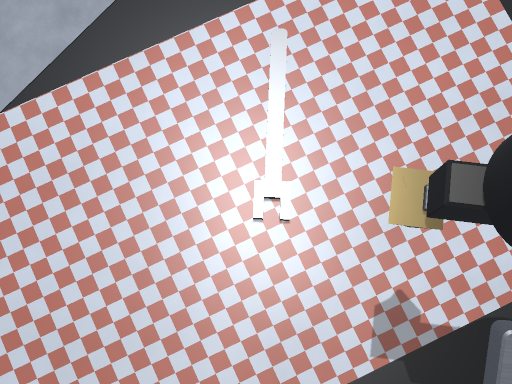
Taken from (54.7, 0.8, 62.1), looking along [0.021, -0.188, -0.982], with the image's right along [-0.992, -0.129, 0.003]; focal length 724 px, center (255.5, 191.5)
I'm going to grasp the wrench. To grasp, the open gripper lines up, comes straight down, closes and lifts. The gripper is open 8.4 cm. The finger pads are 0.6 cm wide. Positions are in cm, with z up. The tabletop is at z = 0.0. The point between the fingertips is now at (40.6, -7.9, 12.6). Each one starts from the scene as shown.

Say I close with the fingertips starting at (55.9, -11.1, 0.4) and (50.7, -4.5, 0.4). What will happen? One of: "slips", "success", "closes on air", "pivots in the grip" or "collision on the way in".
collision on the way in

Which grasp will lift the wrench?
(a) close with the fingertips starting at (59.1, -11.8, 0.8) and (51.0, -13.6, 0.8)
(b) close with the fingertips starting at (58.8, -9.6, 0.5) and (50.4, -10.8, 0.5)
(b)

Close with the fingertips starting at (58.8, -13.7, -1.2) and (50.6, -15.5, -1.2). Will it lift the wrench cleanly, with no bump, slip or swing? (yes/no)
no

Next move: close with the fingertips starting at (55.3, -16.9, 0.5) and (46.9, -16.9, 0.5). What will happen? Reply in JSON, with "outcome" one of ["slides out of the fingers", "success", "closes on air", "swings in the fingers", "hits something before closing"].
{"outcome": "hits something before closing"}
